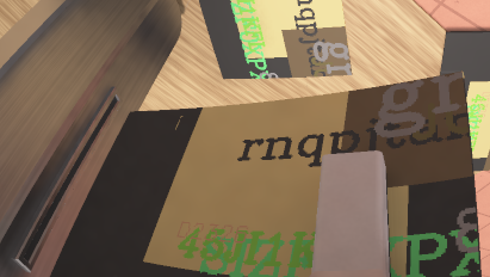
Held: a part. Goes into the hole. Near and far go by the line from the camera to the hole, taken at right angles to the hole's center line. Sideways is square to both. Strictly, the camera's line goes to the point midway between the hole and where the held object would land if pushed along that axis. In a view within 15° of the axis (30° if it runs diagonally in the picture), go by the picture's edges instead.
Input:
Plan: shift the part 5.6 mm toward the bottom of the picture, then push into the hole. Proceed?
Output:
No. That move goes the wrong way. Tilt the part's rear end 10.7 degrees to the far side, pivoting on its tip. Turn it 5.7 degrees clockwise, as seen from its rear end. Shift the part 5.6 mm toward the top of the picture. Then push it straight in.
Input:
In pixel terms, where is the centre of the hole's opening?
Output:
(75, 170)
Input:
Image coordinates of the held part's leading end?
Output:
(88, 194)
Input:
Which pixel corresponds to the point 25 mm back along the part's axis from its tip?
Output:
(165, 204)
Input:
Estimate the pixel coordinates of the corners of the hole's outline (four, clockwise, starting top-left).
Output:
(115, 97), (118, 101), (30, 260), (25, 255)
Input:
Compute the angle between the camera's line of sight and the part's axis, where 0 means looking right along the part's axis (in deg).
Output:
39.8
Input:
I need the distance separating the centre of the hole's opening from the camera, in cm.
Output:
12.3 cm
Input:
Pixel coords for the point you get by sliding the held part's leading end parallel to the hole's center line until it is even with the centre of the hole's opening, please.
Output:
(75, 192)
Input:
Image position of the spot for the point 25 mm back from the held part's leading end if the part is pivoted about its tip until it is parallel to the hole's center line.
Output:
(178, 205)
